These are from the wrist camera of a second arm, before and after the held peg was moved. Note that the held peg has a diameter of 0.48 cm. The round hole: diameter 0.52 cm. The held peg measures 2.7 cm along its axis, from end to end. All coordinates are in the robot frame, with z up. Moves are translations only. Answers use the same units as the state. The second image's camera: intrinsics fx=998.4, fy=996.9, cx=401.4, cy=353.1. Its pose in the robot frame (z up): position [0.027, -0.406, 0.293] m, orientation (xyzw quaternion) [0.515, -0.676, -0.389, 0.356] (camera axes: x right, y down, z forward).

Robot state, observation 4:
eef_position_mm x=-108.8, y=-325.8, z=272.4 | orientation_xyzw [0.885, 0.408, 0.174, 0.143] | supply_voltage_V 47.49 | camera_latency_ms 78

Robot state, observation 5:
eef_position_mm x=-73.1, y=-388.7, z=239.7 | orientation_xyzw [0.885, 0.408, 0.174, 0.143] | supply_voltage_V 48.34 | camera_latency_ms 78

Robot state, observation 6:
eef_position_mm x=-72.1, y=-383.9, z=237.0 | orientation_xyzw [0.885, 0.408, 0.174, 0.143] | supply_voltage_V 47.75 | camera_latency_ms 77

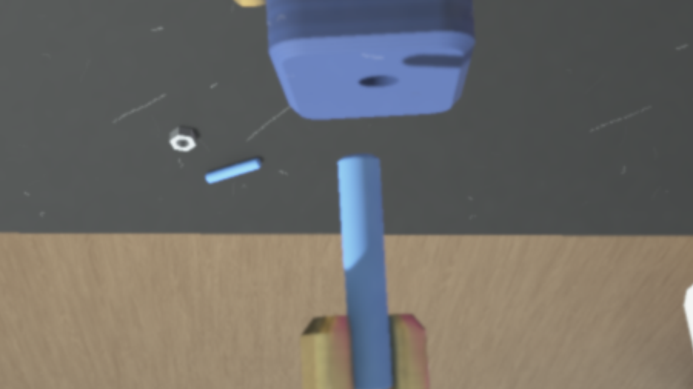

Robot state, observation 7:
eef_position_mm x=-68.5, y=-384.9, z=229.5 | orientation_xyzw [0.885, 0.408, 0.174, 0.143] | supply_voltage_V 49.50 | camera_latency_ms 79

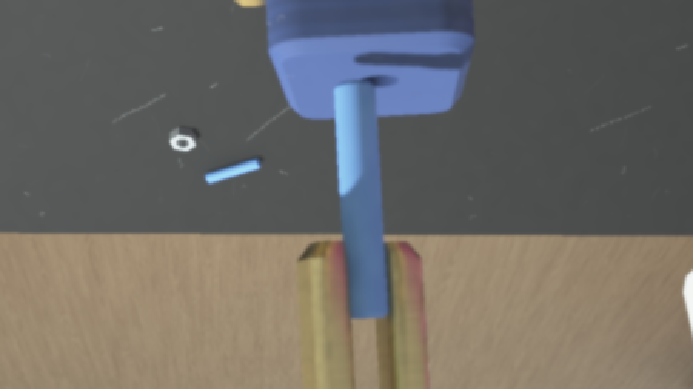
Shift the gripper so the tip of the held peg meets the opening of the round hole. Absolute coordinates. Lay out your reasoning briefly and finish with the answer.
Now at x=-68.5, y=-384.9, z=229.5
Move by x=-8.3, y=-1.4, z=-7.2
x: -68.5 - 8.3 = -76.8
y: -384.9 - 1.4 = -386.3
z: 229.5 - 7.2 = 222.3
Answer: x=-76.8, y=-386.3, z=222.3
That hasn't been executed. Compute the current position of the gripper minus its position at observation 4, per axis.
x=40.3, y=-59.1, z=-42.9
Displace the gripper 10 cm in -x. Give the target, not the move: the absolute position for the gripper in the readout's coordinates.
x=-168.5, y=-384.9, z=229.5
